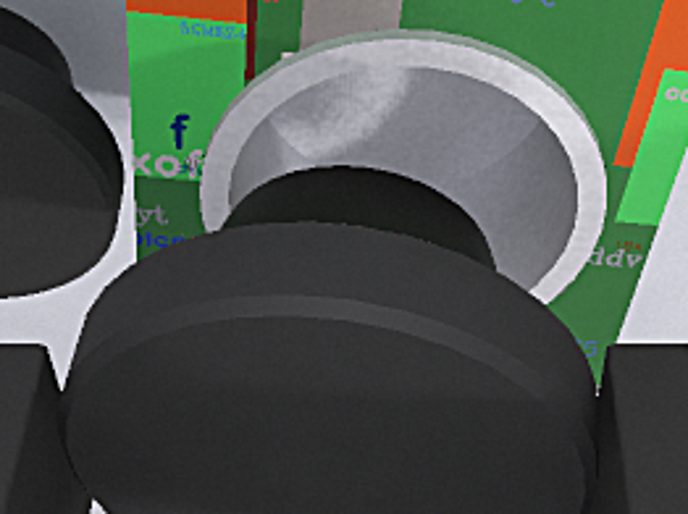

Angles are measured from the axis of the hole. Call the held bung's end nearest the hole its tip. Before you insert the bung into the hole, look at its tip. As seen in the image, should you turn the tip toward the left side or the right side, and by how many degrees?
The left side, 5 degrees

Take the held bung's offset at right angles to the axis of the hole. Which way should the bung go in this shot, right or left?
It should go right.

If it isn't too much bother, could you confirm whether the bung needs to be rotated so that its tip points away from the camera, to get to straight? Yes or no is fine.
Yes

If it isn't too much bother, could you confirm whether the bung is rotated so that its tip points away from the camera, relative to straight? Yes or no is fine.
No

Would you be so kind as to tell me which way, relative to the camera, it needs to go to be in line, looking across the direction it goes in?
Toward the camera
